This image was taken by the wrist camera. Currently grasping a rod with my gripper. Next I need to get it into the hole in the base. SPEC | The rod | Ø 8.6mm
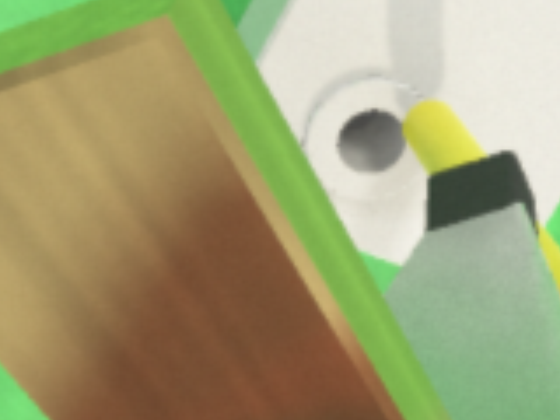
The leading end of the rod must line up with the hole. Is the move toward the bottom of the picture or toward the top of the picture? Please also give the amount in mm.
Down, 3.0 mm
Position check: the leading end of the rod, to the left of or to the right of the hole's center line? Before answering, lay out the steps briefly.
Leading end at [429, 125], hole at [372, 142]
Gap along the axis ≈ 3.6 mm
Pushed straight in, it lands at [423, 116]
Its miss has a component of 53.0 px right
Scale that way ≈ 6.33 px/mm
Offset = 53.0 / 6.33 = 8.4 mm
Answer: Right
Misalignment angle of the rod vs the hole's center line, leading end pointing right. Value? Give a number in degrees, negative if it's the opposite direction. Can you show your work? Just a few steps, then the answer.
Leading end at [429, 125]
10 mm back along its center line: [448, 151]
If it were straight, that would be at [448, 151]
The difference has a component of 0.0 px right
At about 6.68 px/mm, that's 0.0 / 6.68 = 0.0 mm
Its back end leans asin(0.0 / 10) = 0° that way
Answer: 0
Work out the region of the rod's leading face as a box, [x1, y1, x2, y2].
[402, 99, 456, 150]
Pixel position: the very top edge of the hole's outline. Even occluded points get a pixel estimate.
[369, 109]
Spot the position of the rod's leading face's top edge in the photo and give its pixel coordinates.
[428, 99]
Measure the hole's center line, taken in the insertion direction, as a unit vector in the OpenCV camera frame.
[-0.36, -0.41, 0.84]
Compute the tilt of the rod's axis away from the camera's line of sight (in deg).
28°
